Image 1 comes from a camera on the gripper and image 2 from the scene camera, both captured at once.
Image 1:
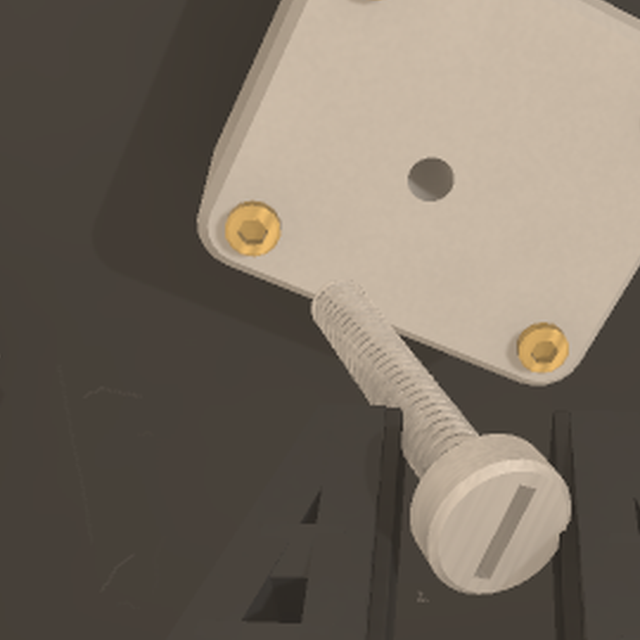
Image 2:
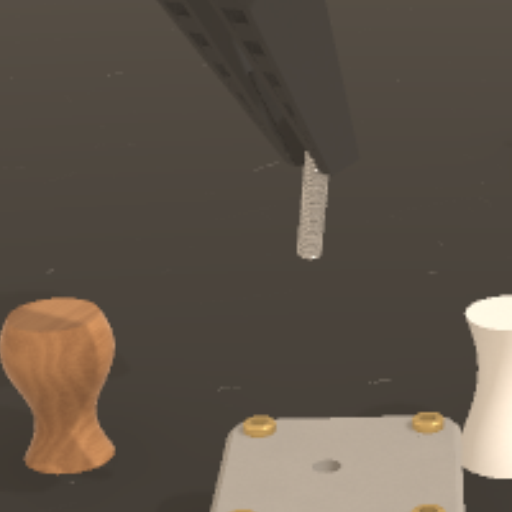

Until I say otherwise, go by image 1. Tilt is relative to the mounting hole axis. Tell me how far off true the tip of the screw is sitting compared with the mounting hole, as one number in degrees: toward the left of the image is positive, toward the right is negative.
16°
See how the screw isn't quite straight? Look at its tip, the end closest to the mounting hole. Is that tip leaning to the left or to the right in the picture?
Left
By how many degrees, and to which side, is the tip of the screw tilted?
16° to the left
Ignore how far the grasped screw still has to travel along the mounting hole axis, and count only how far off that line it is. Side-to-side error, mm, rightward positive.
-9.4 mm
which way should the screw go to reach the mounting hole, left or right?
right
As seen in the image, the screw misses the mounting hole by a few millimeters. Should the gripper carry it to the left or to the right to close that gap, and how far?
To the right, 9.4 mm
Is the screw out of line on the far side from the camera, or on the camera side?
On the camera side, 4.6 mm.
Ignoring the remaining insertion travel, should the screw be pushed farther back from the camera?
Yes.
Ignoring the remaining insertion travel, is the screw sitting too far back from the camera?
No.
